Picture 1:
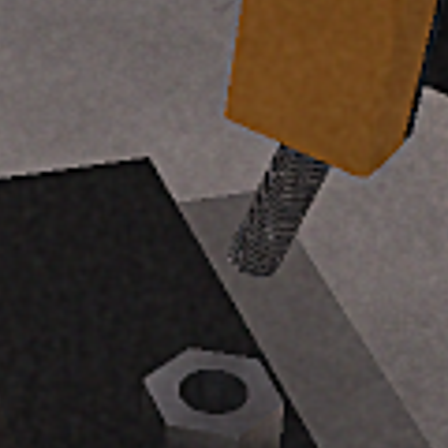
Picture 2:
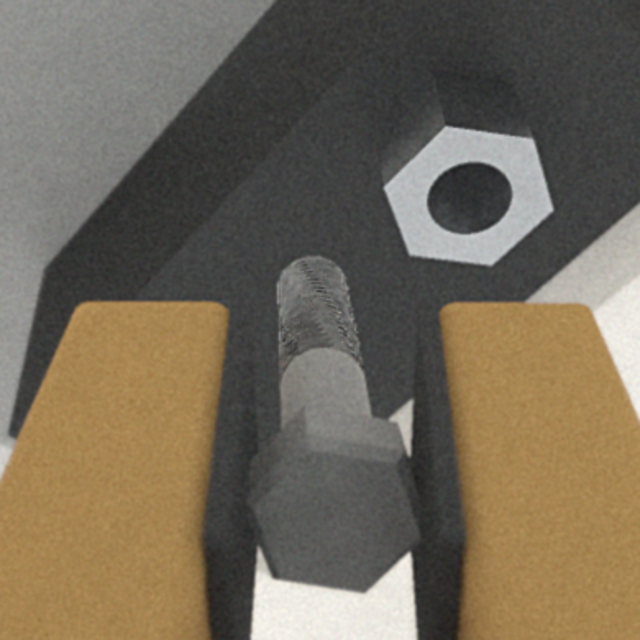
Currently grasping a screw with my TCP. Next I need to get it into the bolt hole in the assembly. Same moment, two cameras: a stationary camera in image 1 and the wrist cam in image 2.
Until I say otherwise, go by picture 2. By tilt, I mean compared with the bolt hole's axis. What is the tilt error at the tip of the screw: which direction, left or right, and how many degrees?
Left, 3°
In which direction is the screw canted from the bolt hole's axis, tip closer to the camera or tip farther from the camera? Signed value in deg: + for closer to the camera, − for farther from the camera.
-17
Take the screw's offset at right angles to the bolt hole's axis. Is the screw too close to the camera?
No.
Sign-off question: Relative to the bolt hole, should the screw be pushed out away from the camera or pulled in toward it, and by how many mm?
In toward the camera, 1.3 mm
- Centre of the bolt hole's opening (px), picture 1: x=213, y=391
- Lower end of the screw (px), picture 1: x=252, y=259
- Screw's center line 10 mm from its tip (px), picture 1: x=284, y=197
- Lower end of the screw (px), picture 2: x=312, y=288
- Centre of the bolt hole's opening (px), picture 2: x=469, y=198
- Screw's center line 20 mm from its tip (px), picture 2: x=323, y=386
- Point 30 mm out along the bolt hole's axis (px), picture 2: x=530, y=439
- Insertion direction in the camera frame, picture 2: [-0.06, -0.64, 0.77]
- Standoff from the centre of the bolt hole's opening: 7.5 mm
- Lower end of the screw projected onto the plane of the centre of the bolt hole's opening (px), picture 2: x=309, y=237
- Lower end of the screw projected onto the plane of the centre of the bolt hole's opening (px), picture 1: x=247, y=313
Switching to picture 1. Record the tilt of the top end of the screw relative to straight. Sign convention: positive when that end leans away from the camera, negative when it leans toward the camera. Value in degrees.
-8°
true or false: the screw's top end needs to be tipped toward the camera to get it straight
false
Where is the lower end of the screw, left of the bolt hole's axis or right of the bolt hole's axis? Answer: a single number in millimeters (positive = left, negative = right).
-2.9
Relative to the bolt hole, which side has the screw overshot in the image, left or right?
Right
